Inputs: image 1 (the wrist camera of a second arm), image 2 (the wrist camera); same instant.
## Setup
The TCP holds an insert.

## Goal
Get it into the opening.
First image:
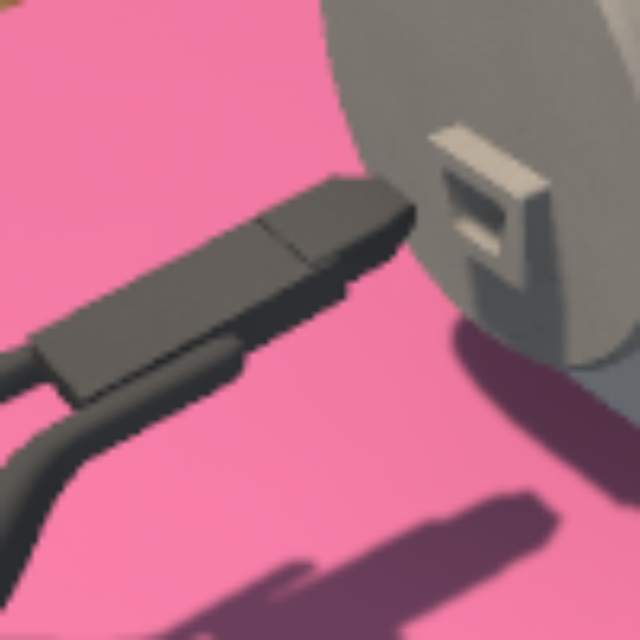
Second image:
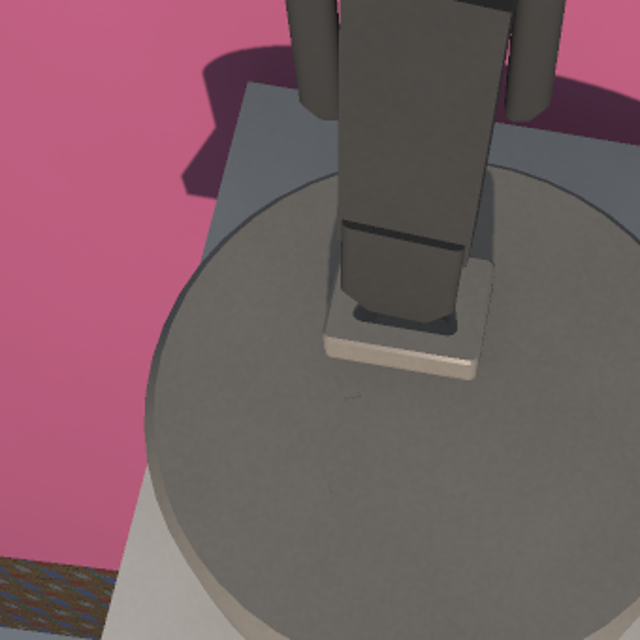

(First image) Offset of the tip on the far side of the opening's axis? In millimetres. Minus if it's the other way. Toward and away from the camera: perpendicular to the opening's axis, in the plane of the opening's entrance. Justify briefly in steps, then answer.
The first image: tip at [399, 203], opening at [474, 214]
The second image: tip at [401, 300], opening at [409, 298]
Let g be the gap along the axis, d the offset away from the first image's camera, and s the offset downward in the first image
s ≈ -4.6 mm
In the first image it looks 6.9 mm out along the axis: 0.88 g + 0.48 d + 0.01 s = 6.9
In the second image it looks -0.9 mm across the axis (right is positive): 0.88 d - 0.48 s = -0.9
Solving: g = 9.8 mm, d = -3.5 mm
Answer: -3.5
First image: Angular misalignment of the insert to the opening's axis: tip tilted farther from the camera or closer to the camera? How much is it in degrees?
closer, 7°
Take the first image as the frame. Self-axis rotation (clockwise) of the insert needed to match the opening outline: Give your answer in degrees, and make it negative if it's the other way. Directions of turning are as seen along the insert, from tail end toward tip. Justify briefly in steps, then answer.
Across its tip, its midline runs from [396, 188] to [402, 218]
Matched to the opening, that would run from [395, 187] to [403, 218]
So it's rolled about 2° clockwise
Answer: -2
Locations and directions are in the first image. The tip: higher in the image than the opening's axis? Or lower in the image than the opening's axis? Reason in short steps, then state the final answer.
Tip at [399, 203], opening at [474, 214]
Gap along the axis ≈ 9.8 mm
Pushed straight in, it lands at [472, 172]
Its miss has a component of 39.9 px up in the image
Scale that way ≈ 8.73 px/mm
Offset = 39.9 / 8.73 = 4.6 mm
Answer: higher
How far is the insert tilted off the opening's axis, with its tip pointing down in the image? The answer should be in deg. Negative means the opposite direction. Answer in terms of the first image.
-5
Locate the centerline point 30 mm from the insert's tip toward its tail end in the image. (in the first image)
[149, 339]
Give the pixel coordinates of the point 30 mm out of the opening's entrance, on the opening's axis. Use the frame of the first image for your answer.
[240, 318]
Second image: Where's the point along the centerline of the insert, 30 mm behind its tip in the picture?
[423, 71]
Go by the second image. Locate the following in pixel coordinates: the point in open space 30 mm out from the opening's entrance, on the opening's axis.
[411, 129]
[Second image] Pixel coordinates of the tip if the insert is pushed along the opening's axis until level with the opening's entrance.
[401, 343]
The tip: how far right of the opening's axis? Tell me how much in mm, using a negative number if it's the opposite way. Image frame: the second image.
-0.9
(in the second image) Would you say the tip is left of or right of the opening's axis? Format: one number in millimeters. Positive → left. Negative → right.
0.9
